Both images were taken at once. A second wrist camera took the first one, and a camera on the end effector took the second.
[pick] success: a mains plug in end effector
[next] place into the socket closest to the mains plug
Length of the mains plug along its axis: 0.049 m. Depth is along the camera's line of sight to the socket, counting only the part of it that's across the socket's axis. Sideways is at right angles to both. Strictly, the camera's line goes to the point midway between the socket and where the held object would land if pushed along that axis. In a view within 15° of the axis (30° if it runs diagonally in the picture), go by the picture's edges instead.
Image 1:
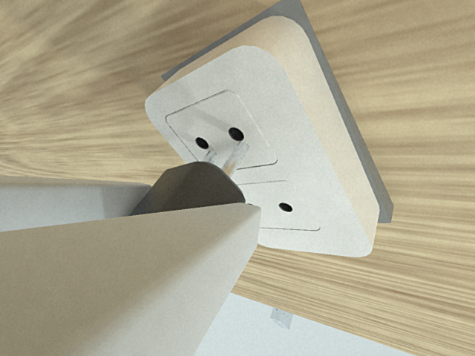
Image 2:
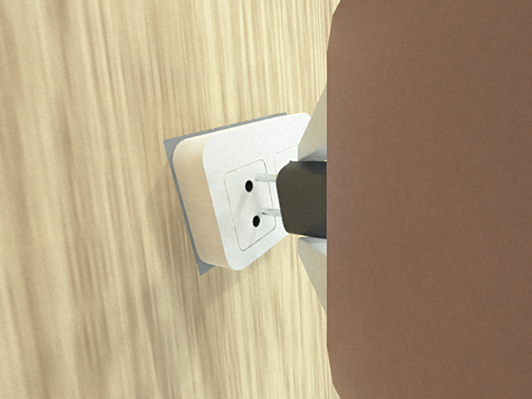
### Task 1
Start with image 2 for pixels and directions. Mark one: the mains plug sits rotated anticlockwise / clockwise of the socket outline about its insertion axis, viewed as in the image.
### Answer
anticlockwise
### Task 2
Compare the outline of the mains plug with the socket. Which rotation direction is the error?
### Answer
Counterclockwise
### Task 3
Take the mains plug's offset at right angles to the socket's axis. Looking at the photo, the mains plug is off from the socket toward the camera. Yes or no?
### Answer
No
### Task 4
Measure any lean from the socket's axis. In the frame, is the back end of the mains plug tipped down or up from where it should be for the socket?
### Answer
down
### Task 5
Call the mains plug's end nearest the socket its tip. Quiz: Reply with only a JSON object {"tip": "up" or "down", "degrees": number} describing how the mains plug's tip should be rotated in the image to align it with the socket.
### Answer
{"tip": "down", "degrees": 3.0}
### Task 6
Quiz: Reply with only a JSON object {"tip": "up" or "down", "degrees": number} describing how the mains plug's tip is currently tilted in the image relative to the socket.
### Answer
{"tip": "up", "degrees": 3.0}
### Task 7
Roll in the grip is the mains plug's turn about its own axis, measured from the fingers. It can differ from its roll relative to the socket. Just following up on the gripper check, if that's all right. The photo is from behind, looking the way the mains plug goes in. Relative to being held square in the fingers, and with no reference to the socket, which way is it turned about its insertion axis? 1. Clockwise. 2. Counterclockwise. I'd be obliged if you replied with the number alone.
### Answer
2
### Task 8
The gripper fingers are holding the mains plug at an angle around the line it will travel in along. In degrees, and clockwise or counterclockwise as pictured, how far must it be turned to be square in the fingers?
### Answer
25.8 degrees, clockwise
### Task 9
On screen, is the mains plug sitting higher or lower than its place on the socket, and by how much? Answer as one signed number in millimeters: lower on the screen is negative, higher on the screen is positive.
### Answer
+5.0 mm
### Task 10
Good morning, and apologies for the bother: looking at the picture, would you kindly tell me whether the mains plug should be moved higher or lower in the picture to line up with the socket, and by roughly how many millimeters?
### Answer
Lower, by 5.0 mm
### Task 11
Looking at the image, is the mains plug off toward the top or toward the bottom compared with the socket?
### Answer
It's off toward the top of the image.
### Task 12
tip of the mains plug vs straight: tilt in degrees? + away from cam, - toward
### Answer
-4.2°
